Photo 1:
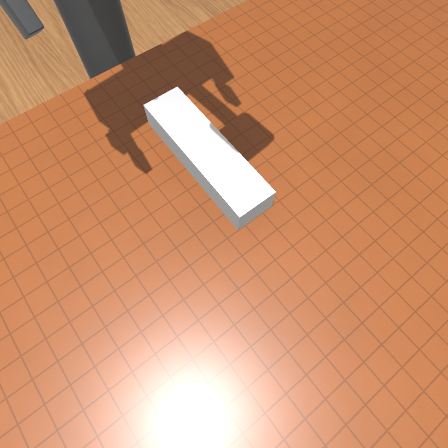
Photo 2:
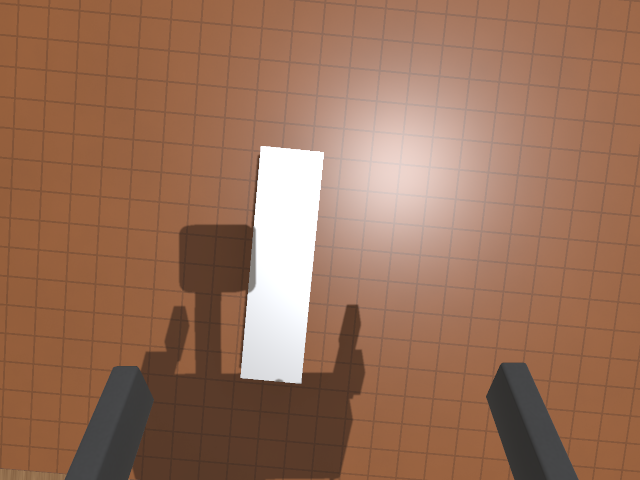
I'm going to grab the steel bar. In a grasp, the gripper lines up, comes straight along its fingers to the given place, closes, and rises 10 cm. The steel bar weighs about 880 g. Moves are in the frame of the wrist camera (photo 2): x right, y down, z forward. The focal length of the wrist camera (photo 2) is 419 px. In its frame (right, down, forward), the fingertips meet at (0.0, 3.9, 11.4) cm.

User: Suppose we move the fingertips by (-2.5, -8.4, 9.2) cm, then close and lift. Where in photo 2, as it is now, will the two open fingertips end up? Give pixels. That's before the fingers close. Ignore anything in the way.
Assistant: (172, 148) and (364, 146)

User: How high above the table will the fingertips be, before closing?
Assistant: 5.1 cm

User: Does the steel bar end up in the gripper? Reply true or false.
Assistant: false

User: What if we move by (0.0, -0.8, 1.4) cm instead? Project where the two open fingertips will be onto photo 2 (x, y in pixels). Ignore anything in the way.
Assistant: (165, 340) and (473, 337)

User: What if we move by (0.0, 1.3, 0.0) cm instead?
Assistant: (147, 431) and (492, 428)
